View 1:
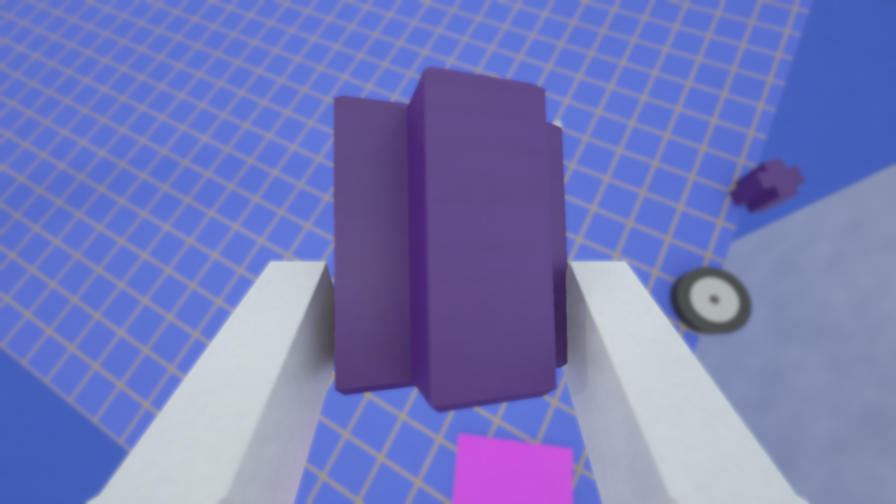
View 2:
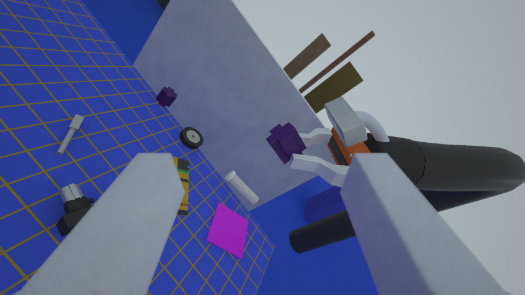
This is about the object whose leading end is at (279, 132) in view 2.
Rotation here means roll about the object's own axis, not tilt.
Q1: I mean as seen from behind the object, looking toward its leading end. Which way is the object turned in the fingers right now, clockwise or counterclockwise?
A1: clockwise

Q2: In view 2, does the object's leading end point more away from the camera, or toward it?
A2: toward
